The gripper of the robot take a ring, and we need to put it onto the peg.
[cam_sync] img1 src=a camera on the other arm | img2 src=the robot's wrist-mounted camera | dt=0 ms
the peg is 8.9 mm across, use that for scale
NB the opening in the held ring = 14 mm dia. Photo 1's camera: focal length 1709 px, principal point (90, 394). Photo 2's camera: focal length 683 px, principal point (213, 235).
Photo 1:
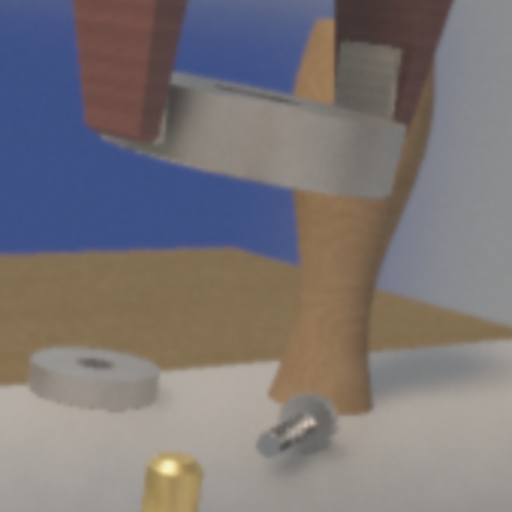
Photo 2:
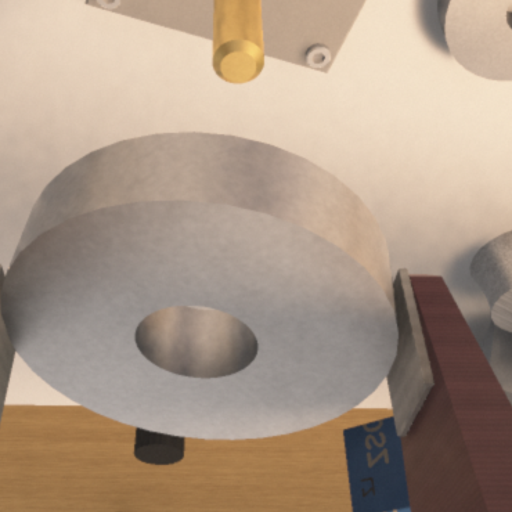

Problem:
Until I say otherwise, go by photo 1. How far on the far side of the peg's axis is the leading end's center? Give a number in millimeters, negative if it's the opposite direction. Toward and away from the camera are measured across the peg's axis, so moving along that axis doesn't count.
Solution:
2.0

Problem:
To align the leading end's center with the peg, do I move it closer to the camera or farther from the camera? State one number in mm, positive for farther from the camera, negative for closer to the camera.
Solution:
-2.0

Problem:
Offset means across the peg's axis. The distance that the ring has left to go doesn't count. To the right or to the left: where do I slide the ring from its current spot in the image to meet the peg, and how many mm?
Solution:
To the left, 4.5 mm
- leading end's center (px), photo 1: (243, 164)
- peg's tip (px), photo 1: (176, 457)
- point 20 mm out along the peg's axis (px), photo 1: (191, 331)
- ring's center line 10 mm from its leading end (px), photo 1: (258, 97)
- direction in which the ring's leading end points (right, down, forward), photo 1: [-0.20, 0.95, 0.24]
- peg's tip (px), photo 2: (238, 67)
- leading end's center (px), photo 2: (205, 275)
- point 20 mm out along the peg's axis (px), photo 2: (239, 145)
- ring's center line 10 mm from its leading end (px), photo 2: (196, 341)
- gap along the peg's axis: 45.9 mm
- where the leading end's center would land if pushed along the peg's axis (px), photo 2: (211, 58)
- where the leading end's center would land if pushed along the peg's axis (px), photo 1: (205, 457)

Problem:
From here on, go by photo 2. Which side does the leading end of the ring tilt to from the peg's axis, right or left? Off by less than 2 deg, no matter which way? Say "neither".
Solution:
right

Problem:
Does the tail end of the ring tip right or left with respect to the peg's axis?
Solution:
left

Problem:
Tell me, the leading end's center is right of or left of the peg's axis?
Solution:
left

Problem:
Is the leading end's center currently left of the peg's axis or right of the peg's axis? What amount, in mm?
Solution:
left, 4.6 mm
